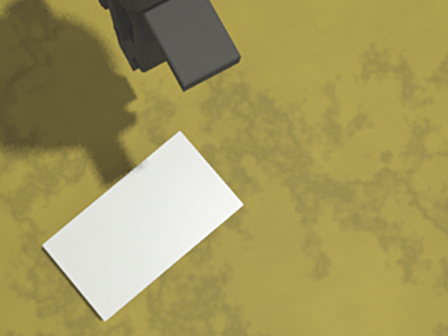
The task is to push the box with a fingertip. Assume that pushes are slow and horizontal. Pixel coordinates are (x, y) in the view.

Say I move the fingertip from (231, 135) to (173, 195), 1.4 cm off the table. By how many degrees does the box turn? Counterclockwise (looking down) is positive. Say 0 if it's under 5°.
0
